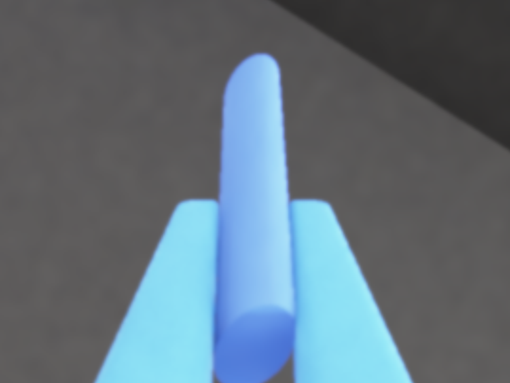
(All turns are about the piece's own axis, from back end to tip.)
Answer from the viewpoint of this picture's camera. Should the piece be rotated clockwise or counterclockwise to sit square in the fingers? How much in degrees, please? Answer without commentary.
21° counterclockwise
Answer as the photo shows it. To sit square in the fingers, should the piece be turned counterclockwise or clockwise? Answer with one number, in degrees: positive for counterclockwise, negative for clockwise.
21
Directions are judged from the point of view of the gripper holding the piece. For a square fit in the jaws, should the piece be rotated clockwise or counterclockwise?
Counterclockwise
